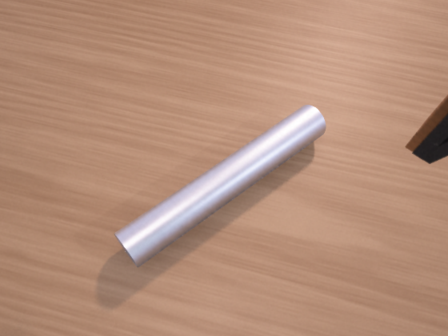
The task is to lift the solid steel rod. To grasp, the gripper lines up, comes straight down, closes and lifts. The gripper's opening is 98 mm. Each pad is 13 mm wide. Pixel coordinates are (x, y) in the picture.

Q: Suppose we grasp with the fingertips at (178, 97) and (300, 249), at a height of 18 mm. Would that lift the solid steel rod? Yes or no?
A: No
